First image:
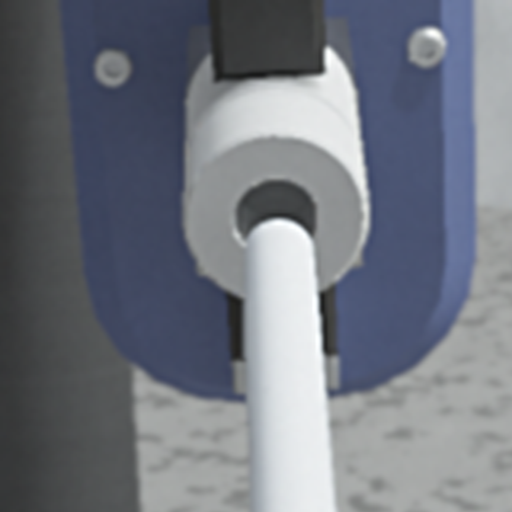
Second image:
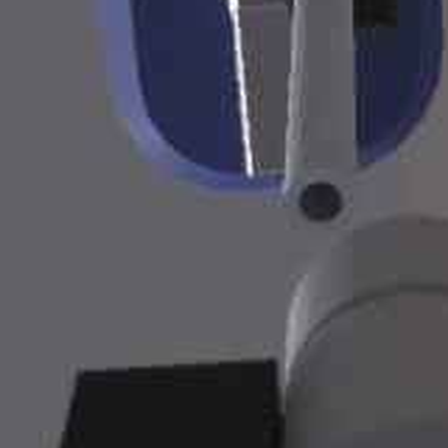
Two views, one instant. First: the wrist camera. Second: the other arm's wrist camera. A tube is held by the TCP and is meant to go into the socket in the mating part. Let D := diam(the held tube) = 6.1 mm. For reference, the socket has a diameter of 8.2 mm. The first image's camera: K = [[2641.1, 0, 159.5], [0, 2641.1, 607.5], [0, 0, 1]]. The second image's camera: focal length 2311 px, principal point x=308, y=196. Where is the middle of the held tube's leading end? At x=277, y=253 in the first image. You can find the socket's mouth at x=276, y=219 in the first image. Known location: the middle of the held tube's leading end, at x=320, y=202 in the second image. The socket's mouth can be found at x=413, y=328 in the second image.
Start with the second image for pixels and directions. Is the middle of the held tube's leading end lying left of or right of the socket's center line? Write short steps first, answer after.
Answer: Tip at x=320, y=202, socket at x=413, y=328
Gap along the axis ≈ 25.5 mm
Pushed straight in, it lands at x=317, y=334
Its miss has a component of 95.8 px left
Scale that way ≈ 13.75 px/mm
Offset = 95.8 / 13.75 = 7.0 mm
Final answer: left

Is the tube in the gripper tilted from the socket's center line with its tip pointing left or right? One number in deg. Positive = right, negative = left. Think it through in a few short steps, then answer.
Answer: Tip at x=320, y=202
50 mm back along its center line: x=323, y=20
If it were straight, that would be at x=325, y=19
The difference has a component of 2.1 px left
At about 9.7 px/mm, that's 2.1 / 9.7 = 0.2 mm
Its tail end leans asin(0.2 / 50) = 0° that way
Final answer: 0

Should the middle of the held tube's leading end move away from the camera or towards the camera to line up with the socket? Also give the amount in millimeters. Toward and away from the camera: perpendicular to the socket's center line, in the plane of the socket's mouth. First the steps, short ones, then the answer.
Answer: The second image: tip at x=320, y=202, socket at x=413, y=328
The first image: tip at x=277, y=253, socket at x=276, y=219
Let g be the gap along the axis, d the offset away from the second image's camera, and s the offset to the right in the second image
s ≈ -7.0 mm
In the second image it looks 10.9 mm out along the axis: 0.43 g - 0.9 d - 0.04 s = 10.9
In the first image it looks 0.0 mm across the axis (right is positive): 1.0 d + 0.05 s = 0.0
Solving: g = 25.4 mm, d = 0.4 mm
Final answer: towards, 0.4 mm
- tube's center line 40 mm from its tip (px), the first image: x=288, y=456
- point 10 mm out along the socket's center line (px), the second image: x=409, y=272
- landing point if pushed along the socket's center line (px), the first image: x=272, y=151

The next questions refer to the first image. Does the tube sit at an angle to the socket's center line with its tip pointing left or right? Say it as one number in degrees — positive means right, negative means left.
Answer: 0
